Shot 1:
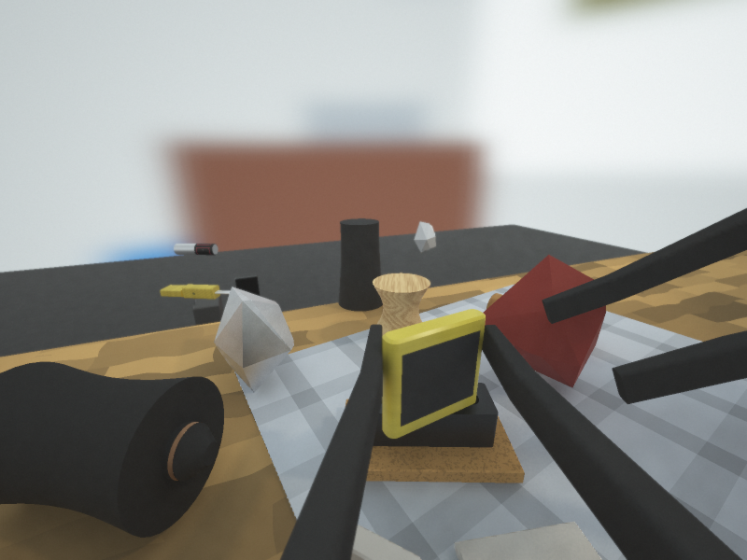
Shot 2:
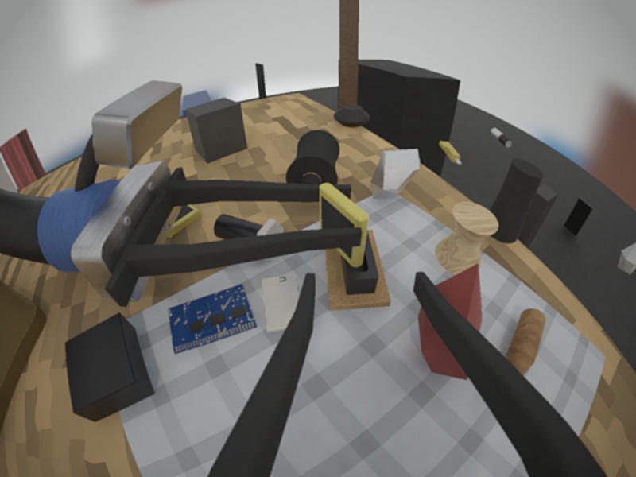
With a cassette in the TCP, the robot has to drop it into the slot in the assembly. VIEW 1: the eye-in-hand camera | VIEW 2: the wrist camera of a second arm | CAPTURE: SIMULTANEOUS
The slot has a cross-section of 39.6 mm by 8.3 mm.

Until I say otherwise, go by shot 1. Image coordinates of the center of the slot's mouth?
(427, 397)
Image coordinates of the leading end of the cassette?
(431, 415)
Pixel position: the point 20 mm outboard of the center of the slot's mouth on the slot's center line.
(429, 352)
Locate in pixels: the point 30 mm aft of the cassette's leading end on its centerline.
(436, 340)
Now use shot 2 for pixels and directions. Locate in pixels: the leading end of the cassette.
(340, 247)
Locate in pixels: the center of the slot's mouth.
(357, 247)
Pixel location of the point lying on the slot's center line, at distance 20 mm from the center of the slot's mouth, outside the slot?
(360, 223)
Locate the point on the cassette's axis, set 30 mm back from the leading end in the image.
(342, 208)
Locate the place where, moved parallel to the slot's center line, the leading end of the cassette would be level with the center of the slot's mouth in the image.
(340, 248)
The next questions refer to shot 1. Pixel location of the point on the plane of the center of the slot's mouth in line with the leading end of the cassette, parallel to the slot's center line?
(431, 417)
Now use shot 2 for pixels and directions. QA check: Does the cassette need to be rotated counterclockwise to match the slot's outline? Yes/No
No
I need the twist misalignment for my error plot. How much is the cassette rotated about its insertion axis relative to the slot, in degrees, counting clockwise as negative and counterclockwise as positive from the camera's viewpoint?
30°
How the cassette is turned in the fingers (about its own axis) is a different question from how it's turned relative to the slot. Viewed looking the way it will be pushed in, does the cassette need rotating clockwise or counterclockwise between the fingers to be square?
clockwise
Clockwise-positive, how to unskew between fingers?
+30°
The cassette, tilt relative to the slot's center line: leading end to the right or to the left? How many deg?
0°
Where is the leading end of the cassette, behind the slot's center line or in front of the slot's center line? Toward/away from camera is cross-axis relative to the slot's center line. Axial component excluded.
in front
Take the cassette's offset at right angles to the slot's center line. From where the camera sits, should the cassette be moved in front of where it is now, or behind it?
behind
